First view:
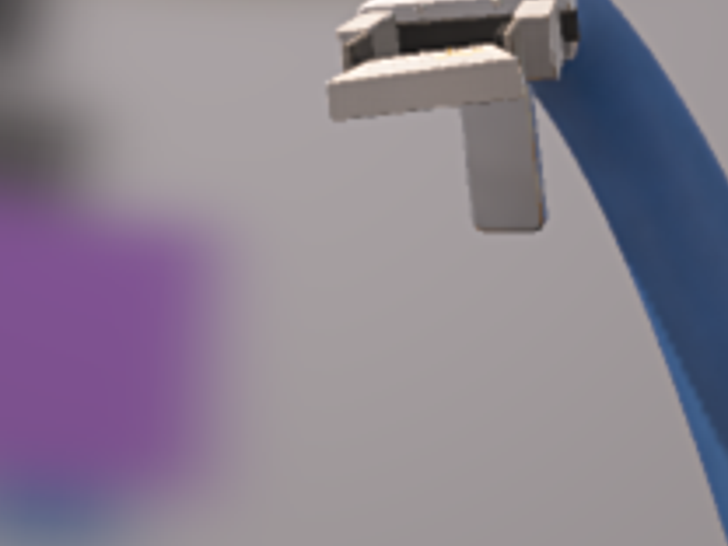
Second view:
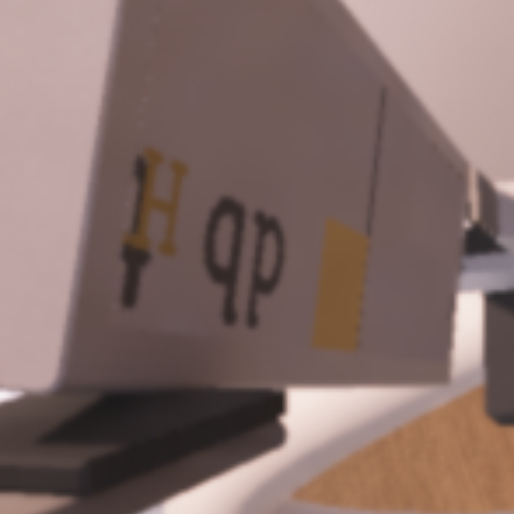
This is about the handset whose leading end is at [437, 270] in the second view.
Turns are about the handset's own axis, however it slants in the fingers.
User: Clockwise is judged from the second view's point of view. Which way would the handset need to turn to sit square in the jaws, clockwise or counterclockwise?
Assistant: Counterclockwise
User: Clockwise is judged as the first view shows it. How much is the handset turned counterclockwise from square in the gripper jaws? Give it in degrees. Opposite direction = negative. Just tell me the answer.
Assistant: 4
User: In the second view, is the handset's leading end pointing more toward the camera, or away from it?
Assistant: Away
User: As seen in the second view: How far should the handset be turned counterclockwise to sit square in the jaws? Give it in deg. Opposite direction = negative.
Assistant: 4
